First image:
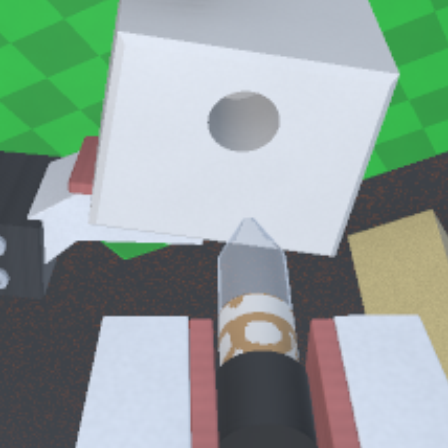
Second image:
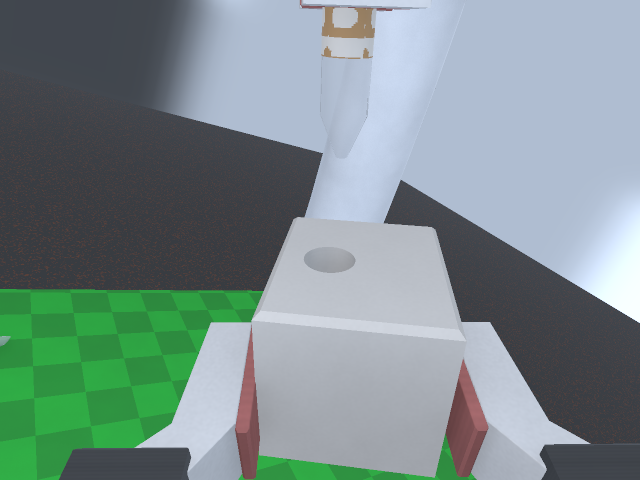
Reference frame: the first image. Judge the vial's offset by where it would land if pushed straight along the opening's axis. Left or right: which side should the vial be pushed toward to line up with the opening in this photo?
right
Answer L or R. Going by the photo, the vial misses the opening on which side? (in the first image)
L
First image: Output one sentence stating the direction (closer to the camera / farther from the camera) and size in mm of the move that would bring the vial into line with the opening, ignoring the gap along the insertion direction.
Move it 1 mm closer to the camera.
